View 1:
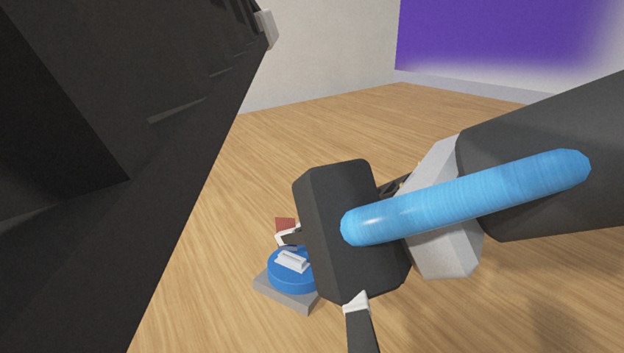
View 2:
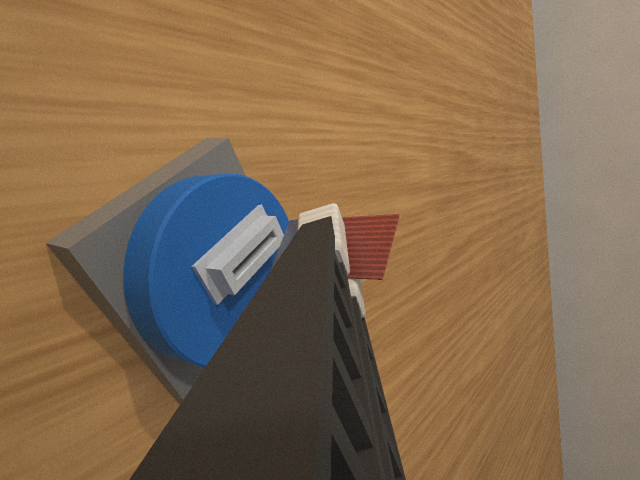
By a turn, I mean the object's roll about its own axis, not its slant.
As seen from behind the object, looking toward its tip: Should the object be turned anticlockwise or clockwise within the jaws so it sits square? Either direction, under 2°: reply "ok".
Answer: clockwise
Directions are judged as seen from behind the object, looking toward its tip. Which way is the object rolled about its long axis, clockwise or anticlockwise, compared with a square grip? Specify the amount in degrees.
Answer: 24° anticlockwise
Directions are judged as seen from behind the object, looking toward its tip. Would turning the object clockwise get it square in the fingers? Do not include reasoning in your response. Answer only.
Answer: yes
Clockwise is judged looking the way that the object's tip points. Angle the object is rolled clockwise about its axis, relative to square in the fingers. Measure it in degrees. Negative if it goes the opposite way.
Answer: -24
